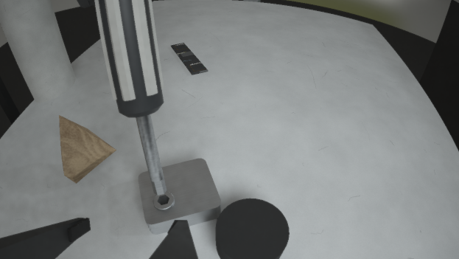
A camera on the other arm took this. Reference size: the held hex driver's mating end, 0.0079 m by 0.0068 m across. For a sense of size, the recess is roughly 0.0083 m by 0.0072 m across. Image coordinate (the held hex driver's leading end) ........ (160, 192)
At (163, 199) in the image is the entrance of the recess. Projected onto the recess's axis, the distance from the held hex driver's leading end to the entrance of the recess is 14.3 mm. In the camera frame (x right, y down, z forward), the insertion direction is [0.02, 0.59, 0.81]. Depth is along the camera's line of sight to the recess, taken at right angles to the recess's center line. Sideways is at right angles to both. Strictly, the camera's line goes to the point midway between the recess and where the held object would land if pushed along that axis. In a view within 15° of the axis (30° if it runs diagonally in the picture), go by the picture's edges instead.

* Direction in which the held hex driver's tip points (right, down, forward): [0.09, 0.82, 0.57]
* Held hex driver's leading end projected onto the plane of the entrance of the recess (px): (164, 205)
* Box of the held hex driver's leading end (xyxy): [155, 189, 165, 195]
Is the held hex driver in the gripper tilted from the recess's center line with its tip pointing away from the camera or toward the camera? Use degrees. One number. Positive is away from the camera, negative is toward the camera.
-19
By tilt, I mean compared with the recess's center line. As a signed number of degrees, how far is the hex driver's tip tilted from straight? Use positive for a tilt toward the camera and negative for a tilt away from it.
+19°
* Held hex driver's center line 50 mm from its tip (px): (142, 111)
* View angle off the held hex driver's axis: 56°
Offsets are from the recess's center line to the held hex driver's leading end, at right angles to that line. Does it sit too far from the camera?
No.
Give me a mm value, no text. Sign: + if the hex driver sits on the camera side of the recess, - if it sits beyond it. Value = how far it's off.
4
